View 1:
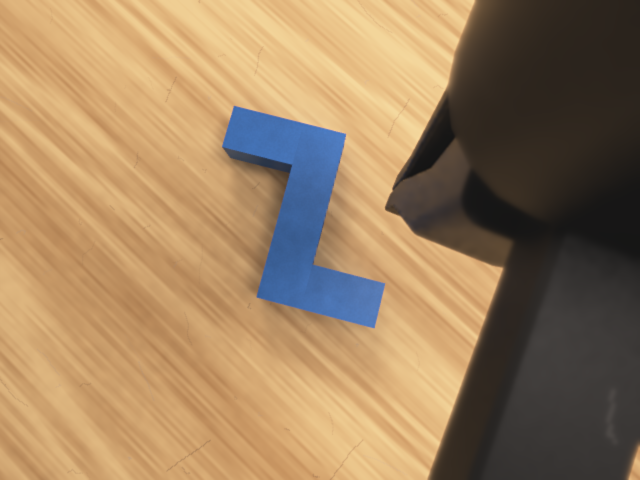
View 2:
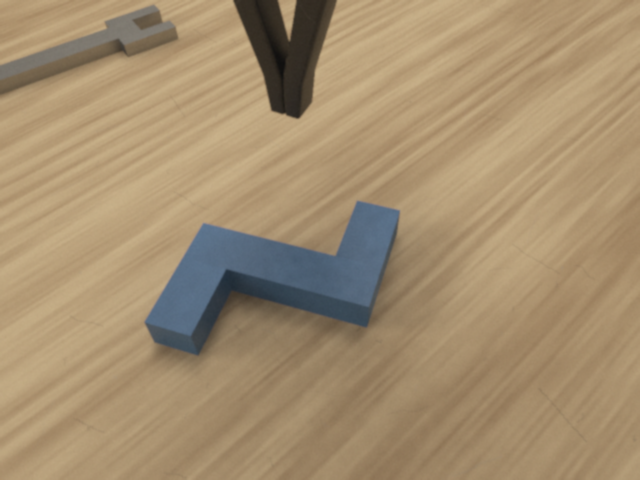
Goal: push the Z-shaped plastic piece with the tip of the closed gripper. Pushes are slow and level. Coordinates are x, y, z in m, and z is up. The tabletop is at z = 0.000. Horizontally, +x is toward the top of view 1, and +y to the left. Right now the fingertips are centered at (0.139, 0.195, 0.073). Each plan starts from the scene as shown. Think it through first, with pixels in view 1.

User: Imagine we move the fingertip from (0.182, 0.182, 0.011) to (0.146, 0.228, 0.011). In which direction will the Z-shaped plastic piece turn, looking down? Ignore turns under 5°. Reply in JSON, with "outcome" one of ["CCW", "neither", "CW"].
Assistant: Center of mass: (303, 216)
Path: (405, 136) to (309, 210)
The line of the push goes through the center of mass.
The fingertip meets that side 53° from head-on, so it slides along it, and the force ends up right of the center of mass.
That turns it counterclockwise.
Answer: {"outcome": "CCW"}

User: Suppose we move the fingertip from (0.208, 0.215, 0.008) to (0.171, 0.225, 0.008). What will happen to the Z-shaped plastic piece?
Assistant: Center of mass: (303, 216)
Path: (336, 89) to (317, 161)
The line of the push goes through the center of mass.
That leaves almost no lever to turn it.
Answer: It slides along with almost no turn.

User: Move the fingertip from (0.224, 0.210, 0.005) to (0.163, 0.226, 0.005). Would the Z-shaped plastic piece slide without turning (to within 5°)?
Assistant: Center of mass: (303, 216)
Path: (345, 62) to (314, 179)
Looking along the push, its line passes 0.001 m left of the center of mass.
That leaves almost no lever to turn it.
Answer: Yes

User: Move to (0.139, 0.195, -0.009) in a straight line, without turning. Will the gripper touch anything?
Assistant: Path of the gripper's tip: (409, 198) to (373, 229)
Height above the table: 0.073 m to -0.009 m
After 0.074 m, a finger hits the table at (386, 232).
Answer: Yes.

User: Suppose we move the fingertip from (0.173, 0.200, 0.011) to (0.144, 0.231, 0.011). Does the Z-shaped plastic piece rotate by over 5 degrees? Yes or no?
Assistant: Center of mass: (303, 216)
Path: (367, 154) to (304, 214)
The line of the push goes through the center of mass.
The fingertip meets that side 58° from head-on, so it slides along it, and the force ends up right of the center of mass.
That turns it counterclockwise.
Answer: Yes
